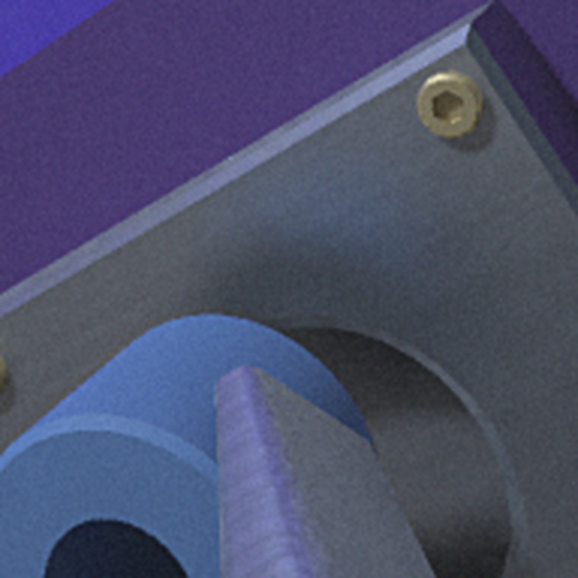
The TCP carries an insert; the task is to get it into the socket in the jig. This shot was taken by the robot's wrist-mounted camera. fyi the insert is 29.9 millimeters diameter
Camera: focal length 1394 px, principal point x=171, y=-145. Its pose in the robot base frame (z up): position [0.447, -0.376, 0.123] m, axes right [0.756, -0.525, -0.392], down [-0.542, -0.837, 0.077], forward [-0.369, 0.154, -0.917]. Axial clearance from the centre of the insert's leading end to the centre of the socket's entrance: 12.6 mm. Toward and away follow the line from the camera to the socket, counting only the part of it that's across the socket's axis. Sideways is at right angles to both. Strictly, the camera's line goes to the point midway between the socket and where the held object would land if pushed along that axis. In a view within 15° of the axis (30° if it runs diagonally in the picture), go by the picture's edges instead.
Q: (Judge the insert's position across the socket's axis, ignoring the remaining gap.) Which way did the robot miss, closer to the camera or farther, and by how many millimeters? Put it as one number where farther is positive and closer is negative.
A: -4 mm

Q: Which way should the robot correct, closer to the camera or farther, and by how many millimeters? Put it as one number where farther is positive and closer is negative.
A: +4 mm

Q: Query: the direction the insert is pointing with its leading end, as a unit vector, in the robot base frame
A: [-0.01, -0.04, -1.00]

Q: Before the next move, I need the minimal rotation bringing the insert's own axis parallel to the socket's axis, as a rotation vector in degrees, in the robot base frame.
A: [2, 0, 0]

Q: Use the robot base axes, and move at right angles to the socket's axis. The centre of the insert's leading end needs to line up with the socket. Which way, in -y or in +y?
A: -y

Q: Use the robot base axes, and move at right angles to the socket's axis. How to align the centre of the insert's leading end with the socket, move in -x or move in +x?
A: +x

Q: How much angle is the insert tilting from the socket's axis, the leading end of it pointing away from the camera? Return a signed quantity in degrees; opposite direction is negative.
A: 1

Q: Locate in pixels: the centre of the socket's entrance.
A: x=333, y=501

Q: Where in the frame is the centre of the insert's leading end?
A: x=231, y=471

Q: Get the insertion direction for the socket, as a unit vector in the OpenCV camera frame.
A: [0.39, -0.08, 0.92]

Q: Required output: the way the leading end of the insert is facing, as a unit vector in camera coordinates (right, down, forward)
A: [0.41, -0.04, 0.91]

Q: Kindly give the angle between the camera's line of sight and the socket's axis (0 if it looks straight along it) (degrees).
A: 33 degrees

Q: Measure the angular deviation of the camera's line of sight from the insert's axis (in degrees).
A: 34 degrees

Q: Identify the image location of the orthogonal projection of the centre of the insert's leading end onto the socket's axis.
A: x=295, y=569

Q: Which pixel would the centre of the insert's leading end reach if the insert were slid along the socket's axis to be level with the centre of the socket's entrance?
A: x=274, y=412
